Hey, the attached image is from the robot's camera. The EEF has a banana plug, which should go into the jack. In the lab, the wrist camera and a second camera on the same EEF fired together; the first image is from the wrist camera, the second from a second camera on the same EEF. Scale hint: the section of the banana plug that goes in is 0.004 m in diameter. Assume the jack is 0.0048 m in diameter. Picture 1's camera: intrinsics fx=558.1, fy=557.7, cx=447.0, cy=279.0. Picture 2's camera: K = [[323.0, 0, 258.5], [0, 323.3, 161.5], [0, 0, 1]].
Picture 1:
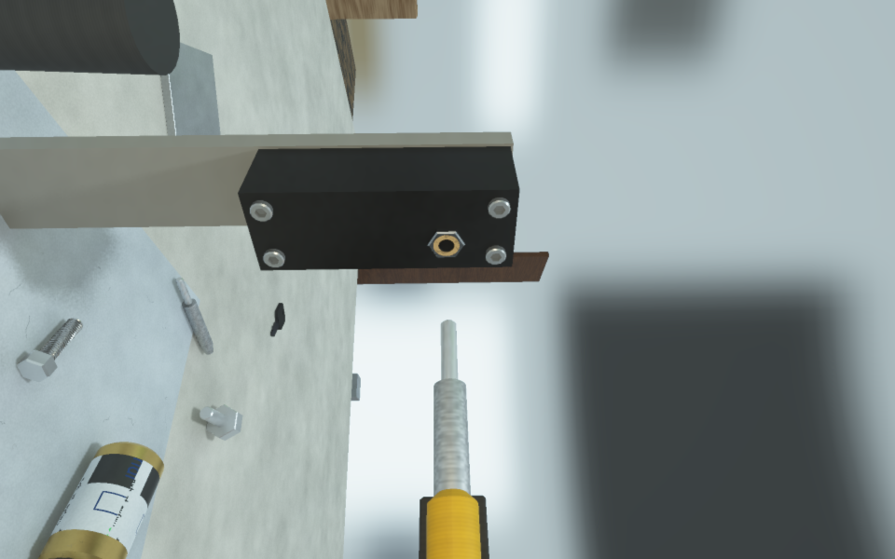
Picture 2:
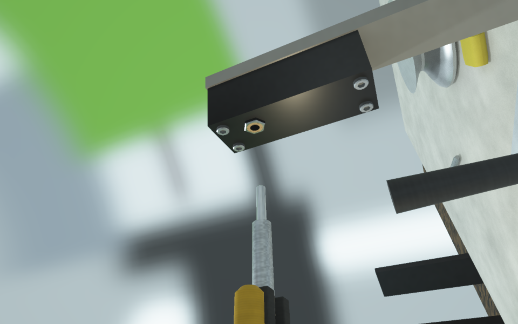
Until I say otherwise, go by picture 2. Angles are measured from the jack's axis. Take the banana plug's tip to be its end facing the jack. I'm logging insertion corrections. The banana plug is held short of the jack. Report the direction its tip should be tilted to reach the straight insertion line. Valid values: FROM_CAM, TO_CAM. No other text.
TO_CAM
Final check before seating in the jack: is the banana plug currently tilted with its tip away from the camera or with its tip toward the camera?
It is tilted with its tip 8° away from the camera.
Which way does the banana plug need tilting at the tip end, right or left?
Left
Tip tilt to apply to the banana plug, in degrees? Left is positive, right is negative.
+3°
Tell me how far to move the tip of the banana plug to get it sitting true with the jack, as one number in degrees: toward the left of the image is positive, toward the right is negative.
3°
